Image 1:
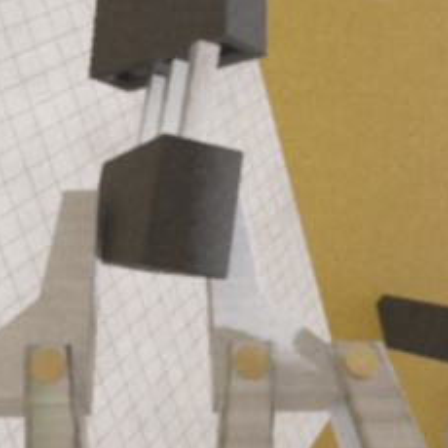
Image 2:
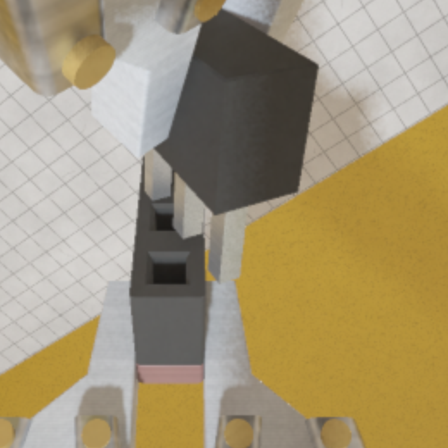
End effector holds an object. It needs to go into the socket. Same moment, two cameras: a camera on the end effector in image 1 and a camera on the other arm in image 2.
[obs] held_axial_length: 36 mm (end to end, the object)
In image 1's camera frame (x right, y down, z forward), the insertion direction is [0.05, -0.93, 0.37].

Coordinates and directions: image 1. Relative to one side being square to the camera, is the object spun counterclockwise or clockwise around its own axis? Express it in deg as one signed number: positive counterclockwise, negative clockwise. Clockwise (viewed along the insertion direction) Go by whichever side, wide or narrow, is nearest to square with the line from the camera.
-17.2
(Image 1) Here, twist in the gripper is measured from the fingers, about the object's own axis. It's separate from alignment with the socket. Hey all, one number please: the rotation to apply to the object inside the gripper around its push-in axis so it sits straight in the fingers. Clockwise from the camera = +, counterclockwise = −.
-19.7°
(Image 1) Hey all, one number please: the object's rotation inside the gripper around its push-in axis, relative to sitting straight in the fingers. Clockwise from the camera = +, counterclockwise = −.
19.7°
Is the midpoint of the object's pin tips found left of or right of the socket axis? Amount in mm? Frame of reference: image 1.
right, 1 mm
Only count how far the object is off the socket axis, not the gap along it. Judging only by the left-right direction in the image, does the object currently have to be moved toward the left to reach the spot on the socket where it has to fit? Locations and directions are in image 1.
Yes
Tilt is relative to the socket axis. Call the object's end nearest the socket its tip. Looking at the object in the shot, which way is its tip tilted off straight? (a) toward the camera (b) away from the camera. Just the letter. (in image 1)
a
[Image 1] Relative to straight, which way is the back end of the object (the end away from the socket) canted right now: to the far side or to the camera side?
Far side
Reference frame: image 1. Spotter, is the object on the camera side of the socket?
Yes
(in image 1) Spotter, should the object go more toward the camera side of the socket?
No
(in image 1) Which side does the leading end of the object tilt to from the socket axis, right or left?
right
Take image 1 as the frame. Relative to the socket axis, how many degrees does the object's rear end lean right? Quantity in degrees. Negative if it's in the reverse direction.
-6.5
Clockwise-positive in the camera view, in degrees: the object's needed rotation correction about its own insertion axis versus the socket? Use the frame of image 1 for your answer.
27.4°
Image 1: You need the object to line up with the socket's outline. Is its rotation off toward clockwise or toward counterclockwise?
It's off toward counterclockwise.
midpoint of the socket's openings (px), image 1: (172, 67)
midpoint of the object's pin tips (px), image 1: (180, 64)
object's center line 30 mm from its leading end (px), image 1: (151, 233)
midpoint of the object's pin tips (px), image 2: (187, 229)
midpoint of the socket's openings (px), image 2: (170, 216)
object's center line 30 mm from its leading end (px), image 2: (195, 61)
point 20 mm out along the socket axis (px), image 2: (167, 122)
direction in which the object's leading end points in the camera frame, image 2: [-0.04, 0.85, 0.53]
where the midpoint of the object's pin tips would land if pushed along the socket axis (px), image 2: (187, 236)
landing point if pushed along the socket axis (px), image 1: (180, 56)
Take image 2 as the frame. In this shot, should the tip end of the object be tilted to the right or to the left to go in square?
It should be tilted to the right.
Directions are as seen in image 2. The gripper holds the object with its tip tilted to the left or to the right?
The tip is tilted to the left.
